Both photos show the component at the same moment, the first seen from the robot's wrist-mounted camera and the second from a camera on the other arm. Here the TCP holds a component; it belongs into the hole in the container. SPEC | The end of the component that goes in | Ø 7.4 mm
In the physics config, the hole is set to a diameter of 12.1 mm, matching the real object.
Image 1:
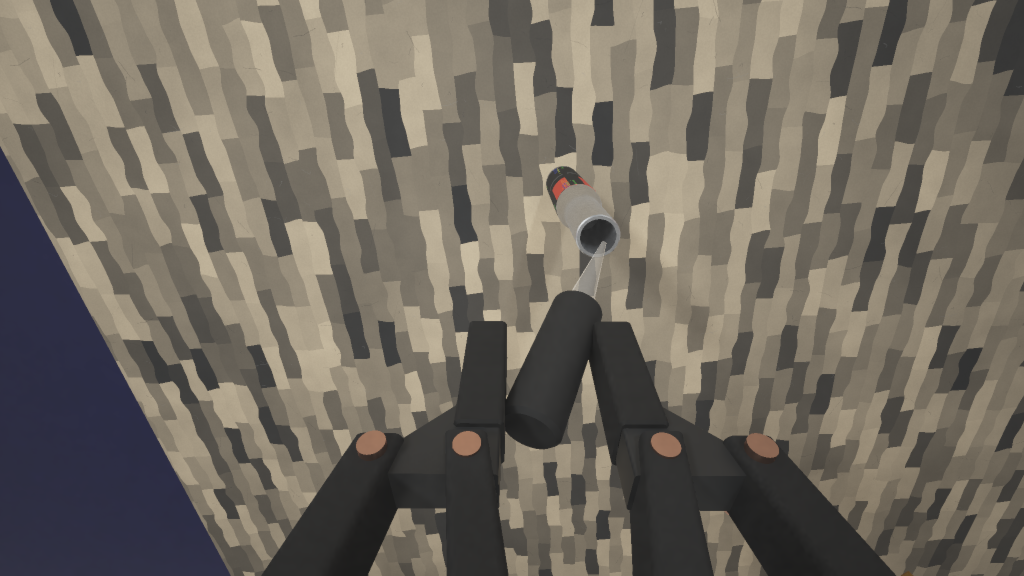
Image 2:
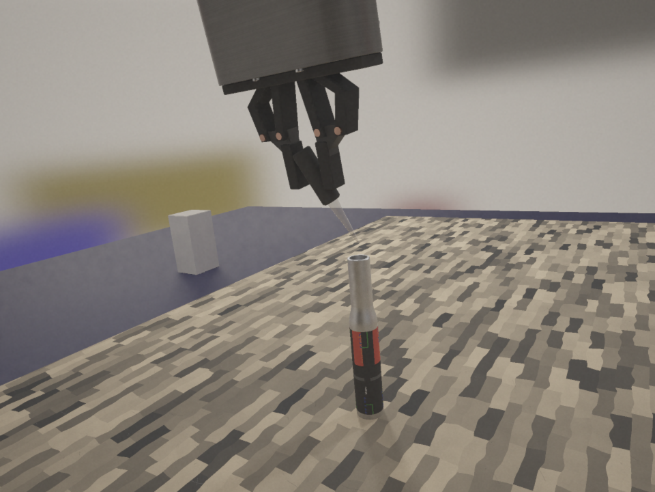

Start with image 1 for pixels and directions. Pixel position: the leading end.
(603, 243)
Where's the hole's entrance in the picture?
(598, 236)
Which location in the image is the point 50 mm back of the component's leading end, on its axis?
(556, 360)
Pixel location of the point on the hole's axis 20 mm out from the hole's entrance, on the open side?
(610, 256)
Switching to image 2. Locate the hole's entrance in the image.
(358, 257)
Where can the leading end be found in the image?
(357, 241)
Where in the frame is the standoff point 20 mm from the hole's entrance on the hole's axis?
(356, 227)
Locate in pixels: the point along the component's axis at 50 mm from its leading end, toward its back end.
(316, 176)
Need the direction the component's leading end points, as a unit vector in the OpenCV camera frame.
[0.53, 0.82, 0.20]
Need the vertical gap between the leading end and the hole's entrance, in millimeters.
11 mm
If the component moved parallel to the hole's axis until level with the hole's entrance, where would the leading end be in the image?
(358, 257)
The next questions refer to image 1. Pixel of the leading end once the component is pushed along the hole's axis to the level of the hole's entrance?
(597, 234)
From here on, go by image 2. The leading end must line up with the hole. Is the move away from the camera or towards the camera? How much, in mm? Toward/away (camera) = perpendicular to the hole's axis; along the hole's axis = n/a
Towards, 1 mm
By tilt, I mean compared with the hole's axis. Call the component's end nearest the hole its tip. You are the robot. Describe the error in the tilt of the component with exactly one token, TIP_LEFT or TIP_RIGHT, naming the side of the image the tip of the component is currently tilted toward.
TIP_RIGHT
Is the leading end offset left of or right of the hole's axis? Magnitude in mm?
0 mm
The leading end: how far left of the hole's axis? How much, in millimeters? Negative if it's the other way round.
0
